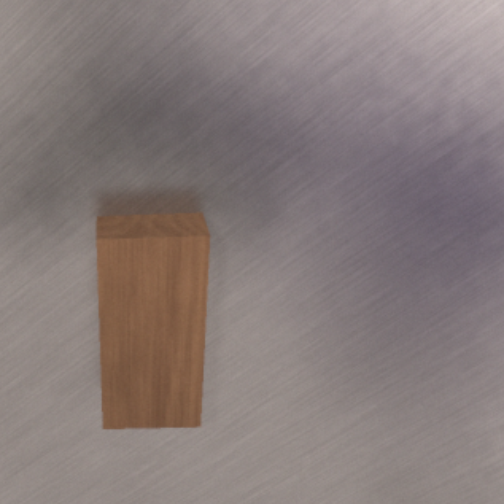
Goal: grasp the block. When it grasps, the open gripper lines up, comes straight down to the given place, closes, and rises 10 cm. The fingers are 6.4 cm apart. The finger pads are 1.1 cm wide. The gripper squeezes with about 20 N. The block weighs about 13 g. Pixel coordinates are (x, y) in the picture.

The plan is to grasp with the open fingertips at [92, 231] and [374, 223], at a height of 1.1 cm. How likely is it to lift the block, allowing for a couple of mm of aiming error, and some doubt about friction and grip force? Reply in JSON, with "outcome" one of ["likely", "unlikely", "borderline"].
{"outcome": "unlikely"}
